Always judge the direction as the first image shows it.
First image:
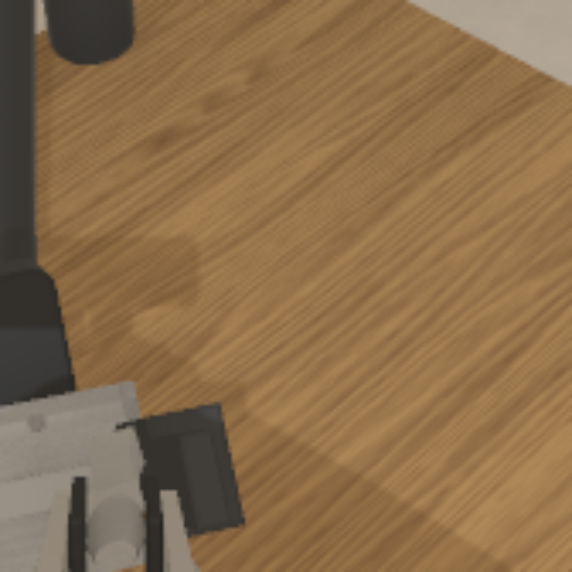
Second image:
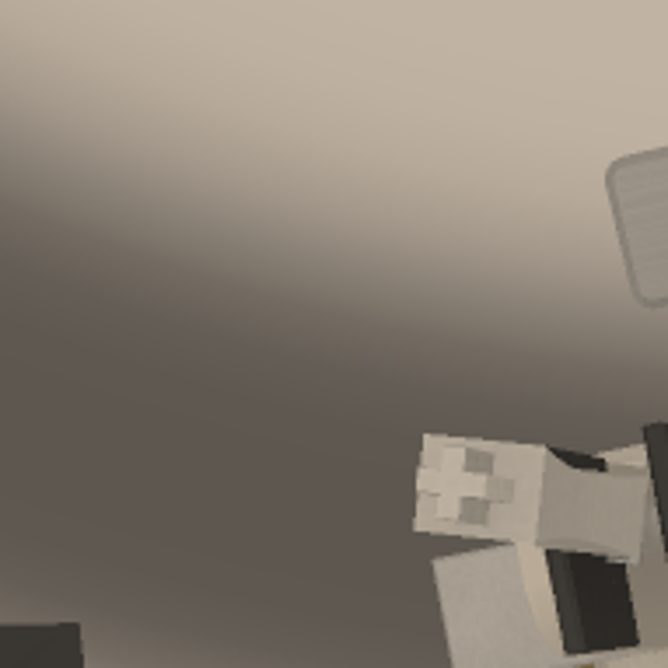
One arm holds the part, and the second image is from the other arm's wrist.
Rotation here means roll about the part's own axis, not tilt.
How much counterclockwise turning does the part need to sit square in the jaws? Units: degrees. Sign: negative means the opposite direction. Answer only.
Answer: -17
